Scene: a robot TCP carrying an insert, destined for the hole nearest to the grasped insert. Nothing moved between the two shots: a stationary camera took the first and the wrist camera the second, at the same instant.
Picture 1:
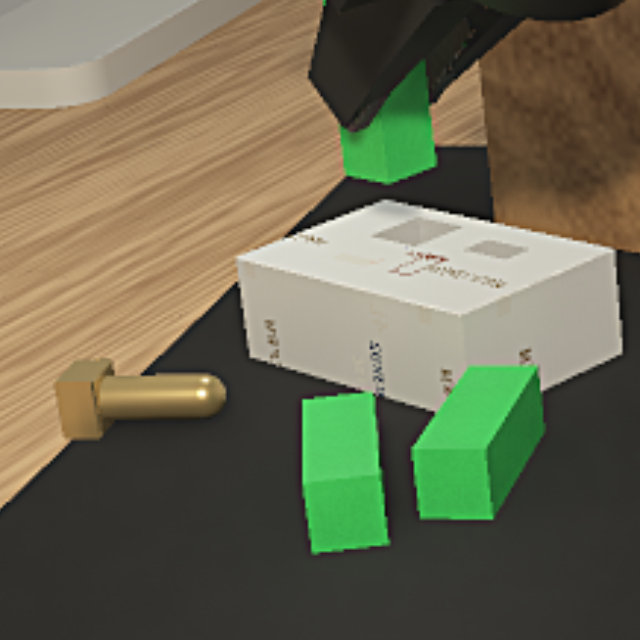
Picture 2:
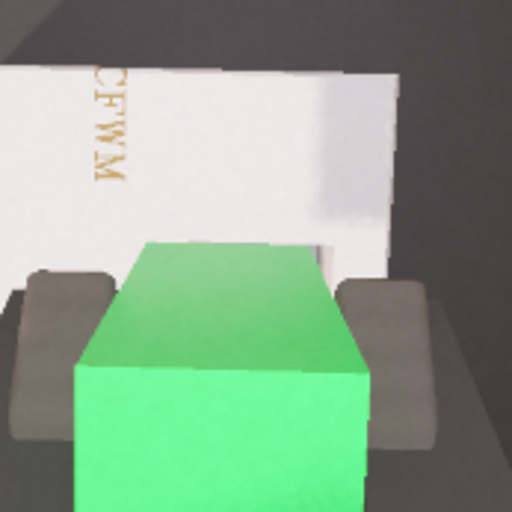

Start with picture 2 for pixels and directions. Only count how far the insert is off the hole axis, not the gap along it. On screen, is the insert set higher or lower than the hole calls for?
higher
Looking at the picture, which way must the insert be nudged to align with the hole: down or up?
Down
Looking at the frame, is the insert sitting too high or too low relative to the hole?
Too high
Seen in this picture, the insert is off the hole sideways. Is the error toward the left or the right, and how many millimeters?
Toward the left, 3.4 mm
